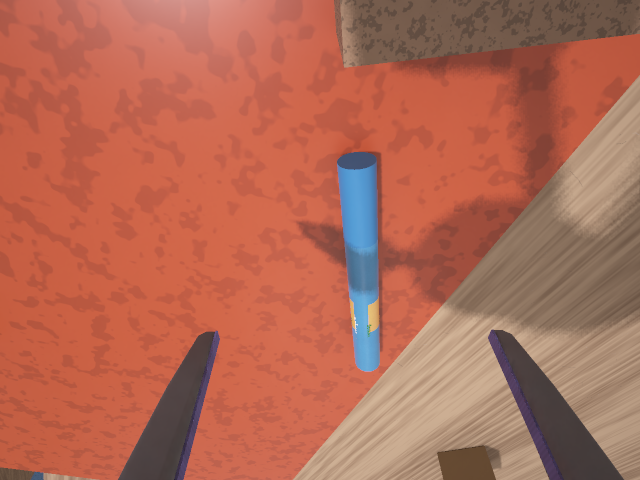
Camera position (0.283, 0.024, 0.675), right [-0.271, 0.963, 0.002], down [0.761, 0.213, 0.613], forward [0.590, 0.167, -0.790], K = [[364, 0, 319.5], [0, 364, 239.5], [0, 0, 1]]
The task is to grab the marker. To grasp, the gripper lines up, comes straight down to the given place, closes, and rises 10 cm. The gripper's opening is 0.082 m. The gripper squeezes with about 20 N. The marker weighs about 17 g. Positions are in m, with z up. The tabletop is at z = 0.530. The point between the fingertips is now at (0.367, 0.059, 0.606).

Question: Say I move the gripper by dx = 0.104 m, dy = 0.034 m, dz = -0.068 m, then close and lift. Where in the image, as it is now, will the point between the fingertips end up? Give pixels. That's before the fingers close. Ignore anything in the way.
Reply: (343, 355)

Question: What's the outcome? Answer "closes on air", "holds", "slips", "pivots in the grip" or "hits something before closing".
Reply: holds
